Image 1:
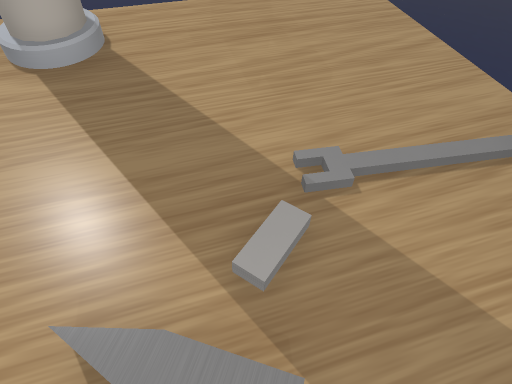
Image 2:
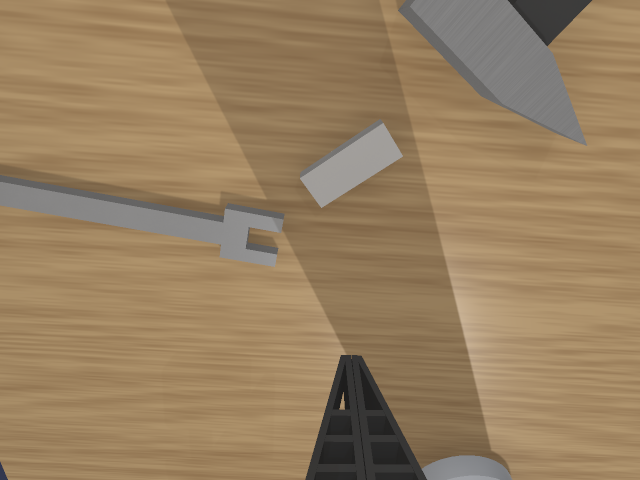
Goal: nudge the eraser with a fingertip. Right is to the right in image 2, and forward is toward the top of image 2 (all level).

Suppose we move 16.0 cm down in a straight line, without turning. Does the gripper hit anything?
Yes.
